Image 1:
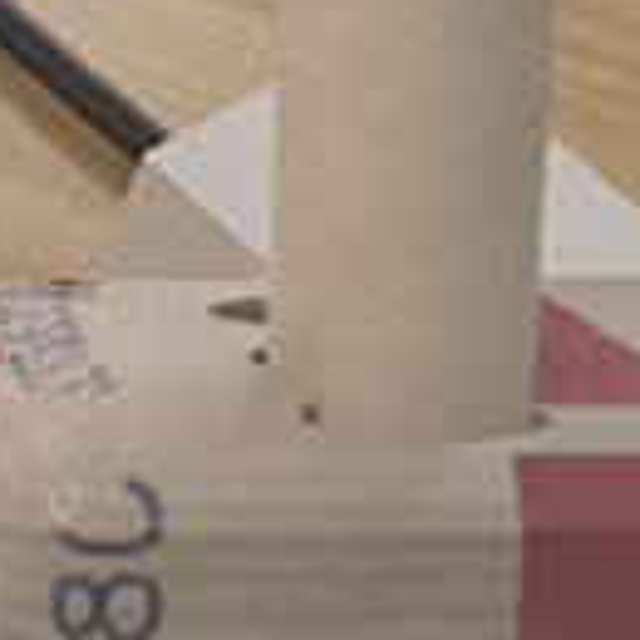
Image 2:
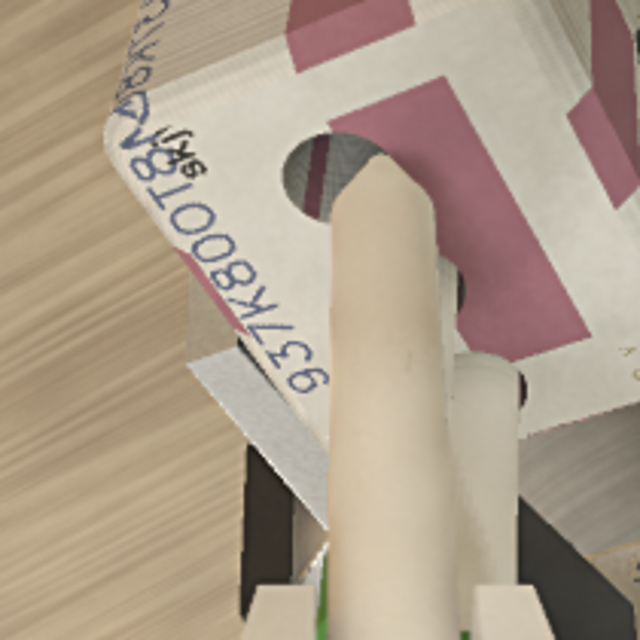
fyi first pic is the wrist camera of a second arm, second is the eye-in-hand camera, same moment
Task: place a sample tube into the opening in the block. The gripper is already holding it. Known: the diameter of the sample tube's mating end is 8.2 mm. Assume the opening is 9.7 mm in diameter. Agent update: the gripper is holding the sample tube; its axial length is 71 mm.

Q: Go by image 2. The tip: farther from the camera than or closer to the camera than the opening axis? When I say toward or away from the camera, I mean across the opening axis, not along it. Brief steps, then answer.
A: Image 2: tip at (381, 164), opening at (339, 180)
Image 1: tip at (394, 295), opening at (309, 311)
Let g be the gap along the axis, d the offset away from image 2's camera, and s the offset to the right in image 2
s ≈ 3.2 mm
In image 2 it looks -1.7 mm out along the axis: 0.61 g + 0.79 d - 0.01 s = -1.7
In image 1 it looks 0.8 mm out along the axis: 0.99 g - 0.14 d - 0.06 s = 0.8
Solving: g = 0.6 mm, d = -2.6 mm
Final answer: closer
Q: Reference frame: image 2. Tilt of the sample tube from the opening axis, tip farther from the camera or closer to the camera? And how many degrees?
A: farther, 3°
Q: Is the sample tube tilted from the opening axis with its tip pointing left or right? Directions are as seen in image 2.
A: left
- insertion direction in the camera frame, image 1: [0.02, 0.97, 0.26]
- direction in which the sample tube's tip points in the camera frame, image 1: [-0.07, 0.96, 0.26]
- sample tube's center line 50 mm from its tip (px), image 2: (393, 624)
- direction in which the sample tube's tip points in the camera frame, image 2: [0.00, -0.67, 0.74]
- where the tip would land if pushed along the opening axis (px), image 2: (381, 159)
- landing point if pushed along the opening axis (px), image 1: (393, 309)
